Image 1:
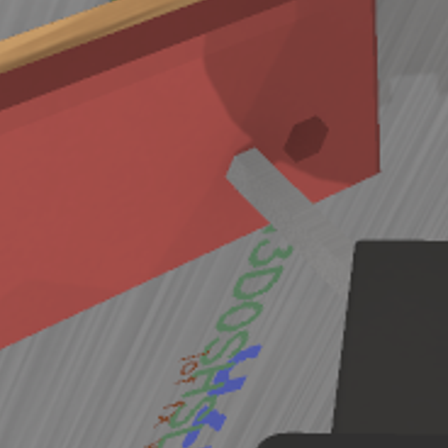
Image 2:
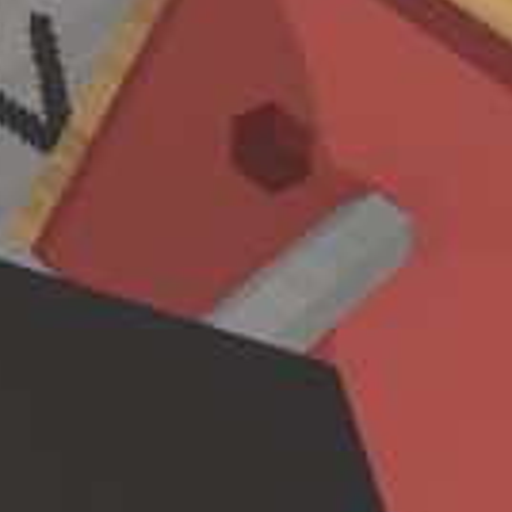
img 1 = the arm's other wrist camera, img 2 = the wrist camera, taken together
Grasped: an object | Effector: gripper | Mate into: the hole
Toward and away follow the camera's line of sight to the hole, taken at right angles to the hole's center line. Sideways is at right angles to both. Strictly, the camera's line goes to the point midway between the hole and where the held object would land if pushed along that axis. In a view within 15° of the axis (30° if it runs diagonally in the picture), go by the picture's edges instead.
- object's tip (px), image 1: (244, 167)
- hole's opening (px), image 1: (306, 139)
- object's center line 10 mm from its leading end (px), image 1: (304, 227)
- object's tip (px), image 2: (377, 229)
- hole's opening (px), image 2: (271, 148)
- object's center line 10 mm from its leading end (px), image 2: (280, 312)
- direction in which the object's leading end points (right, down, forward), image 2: [0.57, -0.38, 0.72]
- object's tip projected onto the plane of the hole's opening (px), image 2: (379, 227)
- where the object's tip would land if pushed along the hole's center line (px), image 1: (243, 166)
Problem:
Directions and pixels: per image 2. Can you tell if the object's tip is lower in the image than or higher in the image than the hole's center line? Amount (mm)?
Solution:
lower, 2.7 mm
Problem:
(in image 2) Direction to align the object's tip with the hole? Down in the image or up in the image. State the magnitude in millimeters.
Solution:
up, 2.7 mm
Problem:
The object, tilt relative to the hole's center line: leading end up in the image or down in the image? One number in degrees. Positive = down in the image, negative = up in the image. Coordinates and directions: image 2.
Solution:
-3
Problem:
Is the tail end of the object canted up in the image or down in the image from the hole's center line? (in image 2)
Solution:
down
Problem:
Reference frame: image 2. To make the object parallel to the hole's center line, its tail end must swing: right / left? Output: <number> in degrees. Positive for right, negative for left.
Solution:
1
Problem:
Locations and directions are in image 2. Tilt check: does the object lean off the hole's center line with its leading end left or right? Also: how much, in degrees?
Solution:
right, 1°
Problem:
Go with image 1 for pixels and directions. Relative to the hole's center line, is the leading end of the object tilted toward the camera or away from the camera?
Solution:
away
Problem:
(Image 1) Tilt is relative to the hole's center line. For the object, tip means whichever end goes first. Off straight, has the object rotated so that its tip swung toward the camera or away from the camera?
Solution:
Away from the camera
